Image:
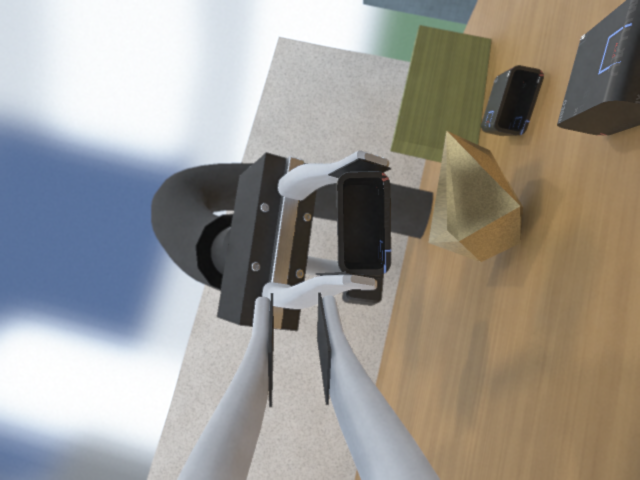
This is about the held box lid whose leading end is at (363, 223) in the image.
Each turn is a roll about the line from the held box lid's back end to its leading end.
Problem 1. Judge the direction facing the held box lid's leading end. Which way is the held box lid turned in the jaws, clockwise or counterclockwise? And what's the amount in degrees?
counterclockwise, 8°
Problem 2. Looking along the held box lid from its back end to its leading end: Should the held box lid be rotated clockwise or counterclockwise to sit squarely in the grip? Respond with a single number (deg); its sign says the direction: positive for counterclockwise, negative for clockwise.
8
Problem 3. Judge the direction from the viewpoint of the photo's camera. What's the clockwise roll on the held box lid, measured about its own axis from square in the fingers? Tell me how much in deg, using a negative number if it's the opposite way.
-8
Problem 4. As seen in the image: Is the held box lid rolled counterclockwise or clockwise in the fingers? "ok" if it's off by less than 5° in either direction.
counterclockwise
